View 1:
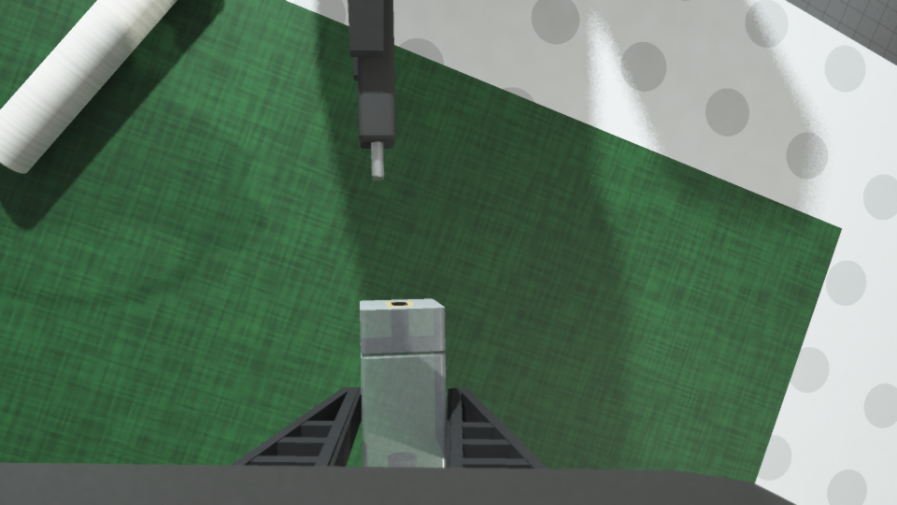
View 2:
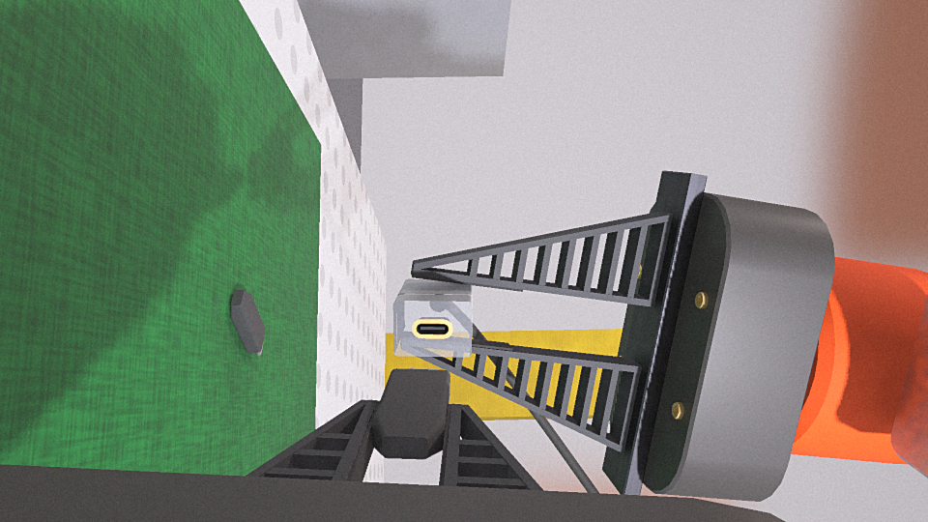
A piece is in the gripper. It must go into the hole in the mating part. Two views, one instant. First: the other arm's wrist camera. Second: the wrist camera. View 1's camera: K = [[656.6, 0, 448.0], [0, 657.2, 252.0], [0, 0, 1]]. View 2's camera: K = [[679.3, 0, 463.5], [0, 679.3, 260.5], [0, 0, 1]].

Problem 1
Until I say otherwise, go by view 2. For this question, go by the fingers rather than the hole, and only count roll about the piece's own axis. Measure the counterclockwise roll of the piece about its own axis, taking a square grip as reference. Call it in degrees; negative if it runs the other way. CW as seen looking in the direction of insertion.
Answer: 1
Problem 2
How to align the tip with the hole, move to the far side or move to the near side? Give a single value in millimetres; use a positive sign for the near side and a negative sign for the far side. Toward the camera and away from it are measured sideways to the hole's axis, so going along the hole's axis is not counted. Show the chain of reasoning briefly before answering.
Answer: View 2: tip at x=422, y=372, hole at x=432, y=329
View 1: tip at x=377, y=178, hole at x=399, y=304
Let g be the gap along the axis, d the offset away from view 2's camera, and s the offset to the right in view 2
s ≈ 0.2 mm
In view 2 it looks 10.7 mm out along the axis: 0.28 g + 0.96 d = 10.7
In view 1 it looks 25.1 mm out along the axis: 1.0 g + 0.01 d - 0.08 s = 25.1
Solving: g = 25.1 mm, d = 3.8 mm
=> 3.8
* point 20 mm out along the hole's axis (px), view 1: x=397, y=204
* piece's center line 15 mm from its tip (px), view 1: x=376, y=103
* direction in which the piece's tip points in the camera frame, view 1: [0.02, 1.00, 0.01]
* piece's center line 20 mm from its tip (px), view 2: x=415, y=404
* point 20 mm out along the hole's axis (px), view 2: x=427, y=351
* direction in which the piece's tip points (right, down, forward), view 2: [0.02, -0.17, 0.98]
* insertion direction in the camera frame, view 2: [0.02, -0.17, 0.98]
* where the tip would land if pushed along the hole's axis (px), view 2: x=429, y=342
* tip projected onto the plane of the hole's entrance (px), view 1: x=380, y=304
